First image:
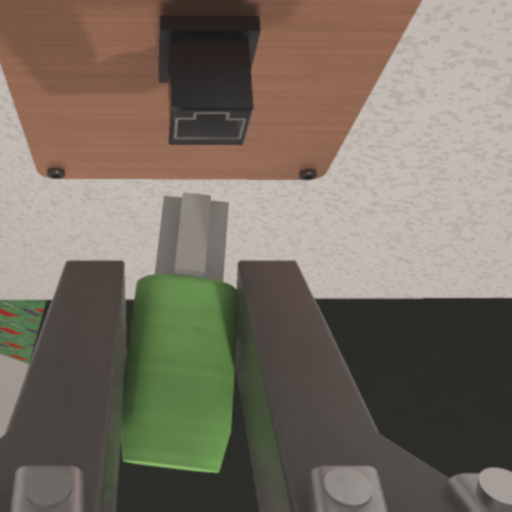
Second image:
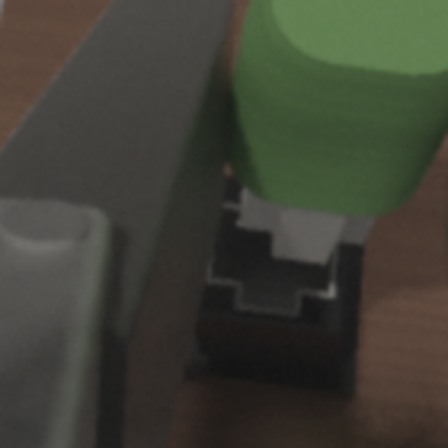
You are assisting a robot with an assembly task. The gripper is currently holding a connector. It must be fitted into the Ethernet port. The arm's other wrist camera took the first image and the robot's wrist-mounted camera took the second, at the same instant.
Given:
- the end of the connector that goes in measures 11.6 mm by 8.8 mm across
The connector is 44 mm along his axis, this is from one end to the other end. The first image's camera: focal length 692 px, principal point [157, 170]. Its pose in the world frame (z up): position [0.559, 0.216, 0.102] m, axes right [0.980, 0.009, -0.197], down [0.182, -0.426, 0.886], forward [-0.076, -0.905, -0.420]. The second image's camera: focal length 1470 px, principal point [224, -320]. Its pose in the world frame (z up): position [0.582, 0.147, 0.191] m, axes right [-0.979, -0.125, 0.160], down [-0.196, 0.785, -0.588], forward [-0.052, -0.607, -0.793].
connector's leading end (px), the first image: [195, 205]
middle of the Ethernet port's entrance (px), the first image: [209, 128]
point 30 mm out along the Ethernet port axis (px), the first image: [214, 281]
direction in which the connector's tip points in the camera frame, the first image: [0.11, -0.90, 0.43]
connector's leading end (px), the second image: [303, 200]
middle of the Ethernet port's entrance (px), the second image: [273, 249]
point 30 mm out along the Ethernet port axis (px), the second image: [269, 141]
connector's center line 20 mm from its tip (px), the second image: [331, 124]
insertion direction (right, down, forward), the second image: [0.04, 0.62, 0.79]
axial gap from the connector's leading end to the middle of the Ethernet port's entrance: 16 mm
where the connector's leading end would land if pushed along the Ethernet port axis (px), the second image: [302, 252]
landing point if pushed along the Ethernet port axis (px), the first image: [193, 128]
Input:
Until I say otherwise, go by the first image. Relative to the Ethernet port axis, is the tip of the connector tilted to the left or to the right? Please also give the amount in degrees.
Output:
6 degrees right
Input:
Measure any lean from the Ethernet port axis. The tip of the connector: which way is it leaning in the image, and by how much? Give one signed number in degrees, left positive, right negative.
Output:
-6°
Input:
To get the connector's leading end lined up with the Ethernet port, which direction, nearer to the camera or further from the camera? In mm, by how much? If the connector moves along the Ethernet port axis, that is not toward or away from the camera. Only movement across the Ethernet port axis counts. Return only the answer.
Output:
0 mm
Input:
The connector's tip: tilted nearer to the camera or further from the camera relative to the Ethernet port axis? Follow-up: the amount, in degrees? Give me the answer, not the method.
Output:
1 degree further
